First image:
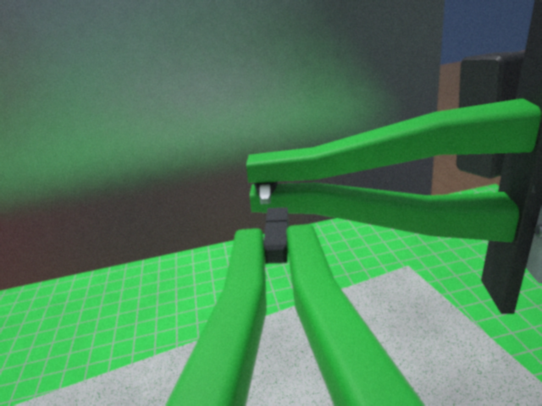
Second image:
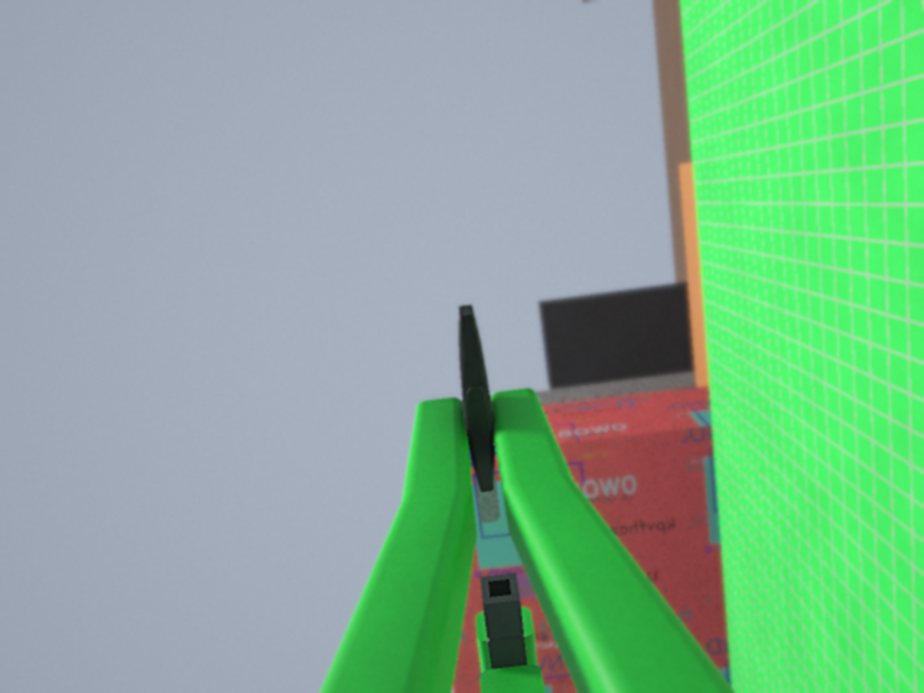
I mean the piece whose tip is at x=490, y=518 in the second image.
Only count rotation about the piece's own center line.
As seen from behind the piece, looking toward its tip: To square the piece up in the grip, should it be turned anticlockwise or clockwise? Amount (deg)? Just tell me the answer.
0°
